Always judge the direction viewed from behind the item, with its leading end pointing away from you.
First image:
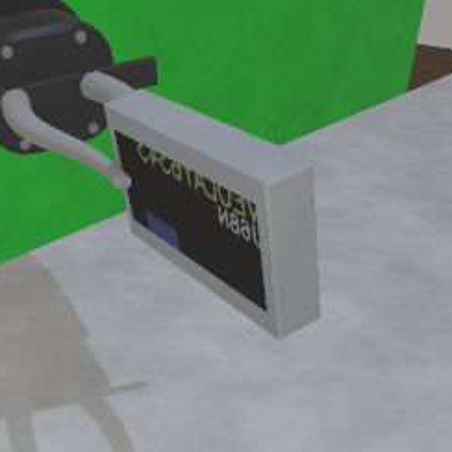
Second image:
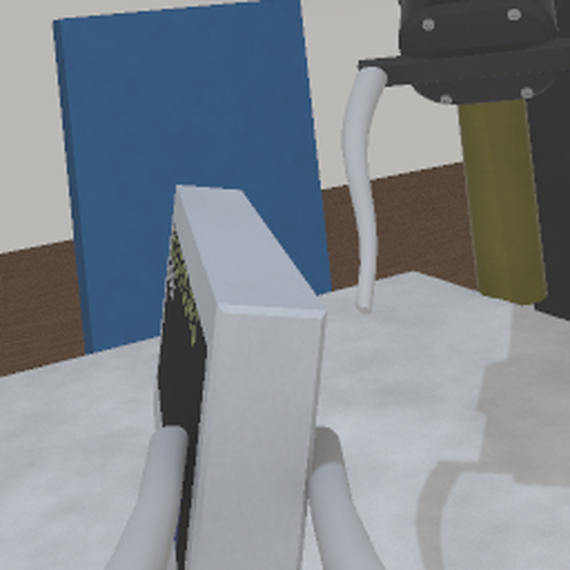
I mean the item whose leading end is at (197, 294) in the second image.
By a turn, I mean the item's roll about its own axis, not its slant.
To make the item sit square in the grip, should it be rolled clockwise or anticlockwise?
anticlockwise
